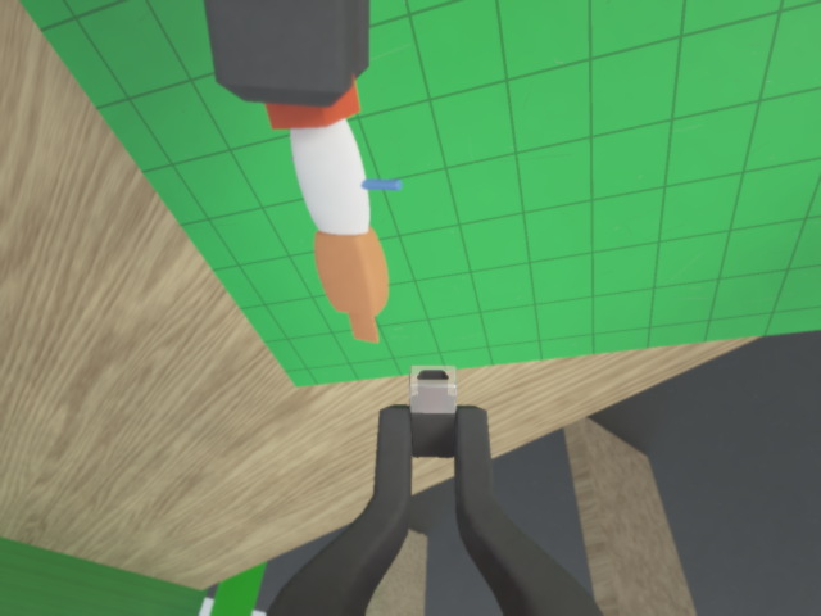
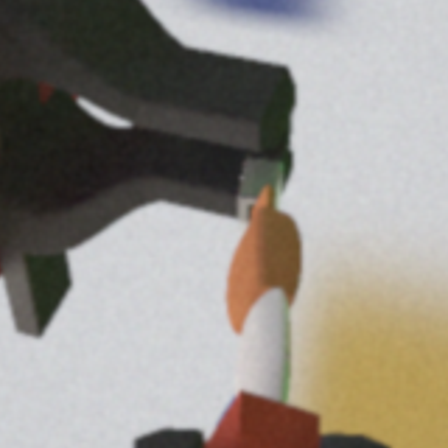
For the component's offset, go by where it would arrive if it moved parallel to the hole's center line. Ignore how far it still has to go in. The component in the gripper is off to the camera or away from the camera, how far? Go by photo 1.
Away from the camera, 2.9 mm.

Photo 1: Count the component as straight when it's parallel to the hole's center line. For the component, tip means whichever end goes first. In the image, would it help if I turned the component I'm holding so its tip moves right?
No

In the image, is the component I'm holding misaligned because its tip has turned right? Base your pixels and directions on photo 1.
Yes

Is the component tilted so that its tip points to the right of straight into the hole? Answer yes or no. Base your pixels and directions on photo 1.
yes

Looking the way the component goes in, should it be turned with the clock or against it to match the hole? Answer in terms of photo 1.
Against it

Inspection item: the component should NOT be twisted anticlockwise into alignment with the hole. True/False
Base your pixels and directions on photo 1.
False

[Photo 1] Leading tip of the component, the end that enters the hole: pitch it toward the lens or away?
Away

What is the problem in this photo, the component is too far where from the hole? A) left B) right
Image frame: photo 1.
A

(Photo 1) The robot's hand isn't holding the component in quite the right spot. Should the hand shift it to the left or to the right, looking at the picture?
It should shift it to the right.
